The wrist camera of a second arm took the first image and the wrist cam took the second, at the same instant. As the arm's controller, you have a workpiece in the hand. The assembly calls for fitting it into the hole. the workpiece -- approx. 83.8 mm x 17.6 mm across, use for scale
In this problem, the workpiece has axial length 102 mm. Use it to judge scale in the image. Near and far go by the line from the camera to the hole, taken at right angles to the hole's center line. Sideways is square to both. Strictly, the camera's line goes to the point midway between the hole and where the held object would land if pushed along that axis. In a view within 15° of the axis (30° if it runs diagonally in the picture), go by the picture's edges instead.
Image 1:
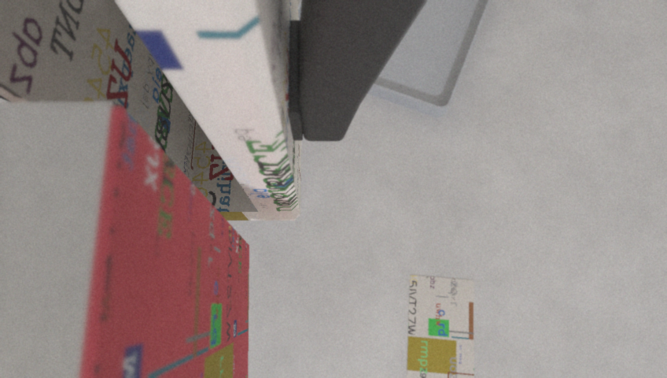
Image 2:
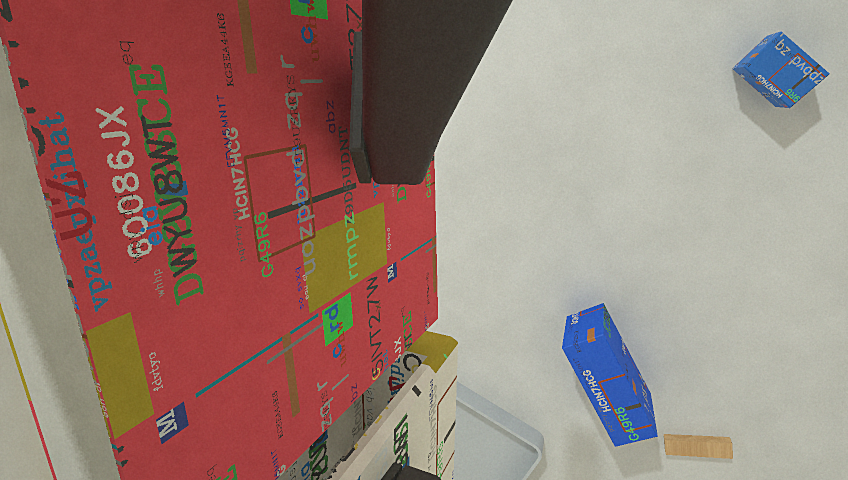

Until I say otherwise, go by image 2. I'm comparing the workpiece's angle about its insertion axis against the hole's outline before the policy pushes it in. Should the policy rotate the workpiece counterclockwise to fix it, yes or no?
Yes.
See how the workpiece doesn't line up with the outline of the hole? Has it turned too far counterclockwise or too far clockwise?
clockwise
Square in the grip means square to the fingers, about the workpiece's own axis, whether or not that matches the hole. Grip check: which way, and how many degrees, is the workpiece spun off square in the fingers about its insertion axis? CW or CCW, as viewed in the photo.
CW 28°
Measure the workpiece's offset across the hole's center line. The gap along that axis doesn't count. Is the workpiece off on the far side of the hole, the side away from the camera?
Yes
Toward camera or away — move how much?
4.2 mm toward the camera.
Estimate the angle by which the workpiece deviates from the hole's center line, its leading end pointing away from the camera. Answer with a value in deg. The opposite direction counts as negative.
-1
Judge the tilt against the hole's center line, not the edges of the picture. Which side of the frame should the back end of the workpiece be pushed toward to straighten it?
Right
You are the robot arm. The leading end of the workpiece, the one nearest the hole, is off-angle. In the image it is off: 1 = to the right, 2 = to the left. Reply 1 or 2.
1
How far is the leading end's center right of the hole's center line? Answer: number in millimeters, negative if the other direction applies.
4.0
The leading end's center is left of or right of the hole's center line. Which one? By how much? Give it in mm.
4.0 mm right
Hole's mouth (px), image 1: (168, 159)
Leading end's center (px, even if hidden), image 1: (172, 212)
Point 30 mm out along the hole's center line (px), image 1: (147, 338)
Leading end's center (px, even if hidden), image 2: (313, 398)
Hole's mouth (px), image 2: (297, 450)
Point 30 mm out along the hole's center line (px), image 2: (284, 316)
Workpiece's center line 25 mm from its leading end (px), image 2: (300, 286)
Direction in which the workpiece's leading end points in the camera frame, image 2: [0.03, 0.95, 0.31]
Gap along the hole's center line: 8.4 mm
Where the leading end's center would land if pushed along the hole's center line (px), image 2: (315, 432)
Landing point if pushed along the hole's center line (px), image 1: (177, 170)
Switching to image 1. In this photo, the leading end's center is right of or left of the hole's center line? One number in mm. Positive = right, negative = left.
1.8
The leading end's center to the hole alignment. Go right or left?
Left
